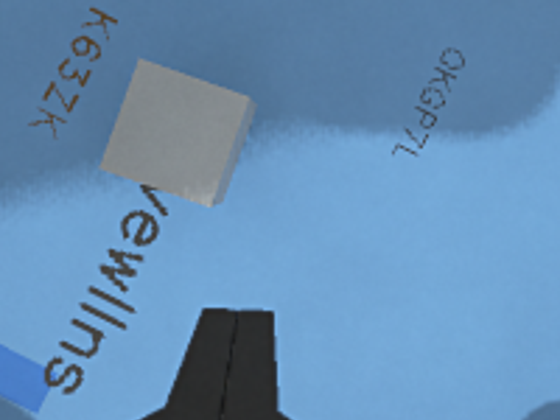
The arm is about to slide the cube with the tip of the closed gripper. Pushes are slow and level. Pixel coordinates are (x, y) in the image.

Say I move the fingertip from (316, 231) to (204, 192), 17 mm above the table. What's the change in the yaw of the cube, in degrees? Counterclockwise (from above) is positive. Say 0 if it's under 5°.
-15
